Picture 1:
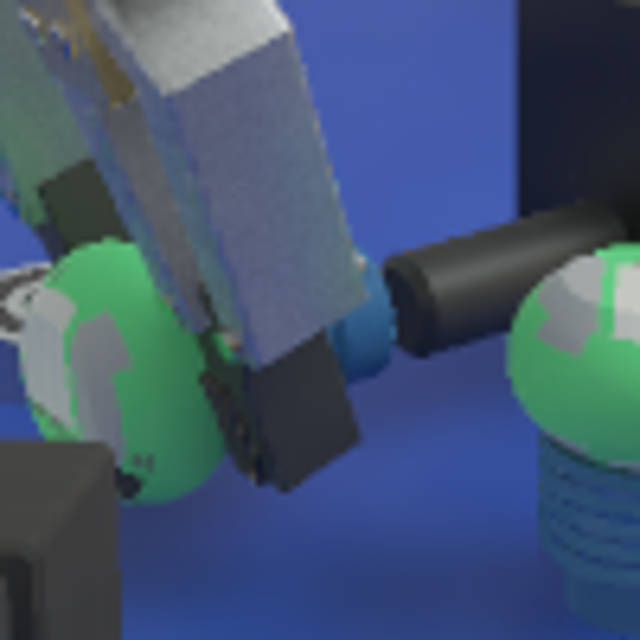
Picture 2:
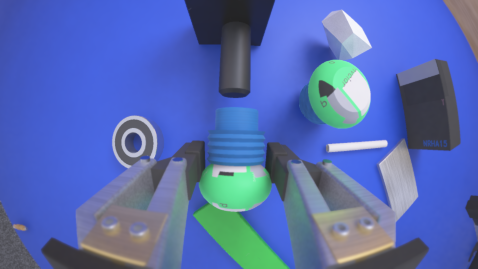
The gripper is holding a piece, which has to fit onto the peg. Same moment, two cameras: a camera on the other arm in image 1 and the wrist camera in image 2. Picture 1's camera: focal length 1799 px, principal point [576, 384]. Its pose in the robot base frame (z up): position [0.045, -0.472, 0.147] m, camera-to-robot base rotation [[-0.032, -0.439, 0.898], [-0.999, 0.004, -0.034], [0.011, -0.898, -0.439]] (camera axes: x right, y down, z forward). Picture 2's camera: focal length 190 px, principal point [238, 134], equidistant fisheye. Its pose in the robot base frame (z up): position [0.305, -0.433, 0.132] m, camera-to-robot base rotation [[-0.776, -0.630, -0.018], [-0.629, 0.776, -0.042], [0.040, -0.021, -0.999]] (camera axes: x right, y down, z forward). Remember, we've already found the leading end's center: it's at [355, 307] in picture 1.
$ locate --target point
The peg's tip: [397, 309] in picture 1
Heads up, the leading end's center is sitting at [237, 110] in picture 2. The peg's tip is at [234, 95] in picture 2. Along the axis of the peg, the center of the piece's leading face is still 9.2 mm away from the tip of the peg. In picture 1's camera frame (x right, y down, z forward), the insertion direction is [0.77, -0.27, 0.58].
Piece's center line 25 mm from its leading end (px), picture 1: [218, 347]
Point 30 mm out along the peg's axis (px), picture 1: [238, 357]
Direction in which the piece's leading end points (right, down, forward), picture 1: [0.77, -0.27, 0.58]
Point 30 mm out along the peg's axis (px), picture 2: [233, 148]
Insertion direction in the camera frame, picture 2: [0.02, -1.00, 0.02]
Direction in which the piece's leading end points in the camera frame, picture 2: [0.02, -1.00, 0.02]
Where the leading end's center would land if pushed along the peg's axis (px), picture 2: [237, 94]
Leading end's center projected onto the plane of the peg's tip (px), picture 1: [402, 293]
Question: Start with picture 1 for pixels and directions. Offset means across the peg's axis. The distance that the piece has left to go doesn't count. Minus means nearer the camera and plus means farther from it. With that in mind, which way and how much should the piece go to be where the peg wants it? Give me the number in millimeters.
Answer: +3.0 mm
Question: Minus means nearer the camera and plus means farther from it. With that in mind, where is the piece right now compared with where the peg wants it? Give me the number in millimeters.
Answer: -3.0 mm
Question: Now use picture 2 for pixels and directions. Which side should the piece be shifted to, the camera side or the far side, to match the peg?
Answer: The far side, 3.4 mm.
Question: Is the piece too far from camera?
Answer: No
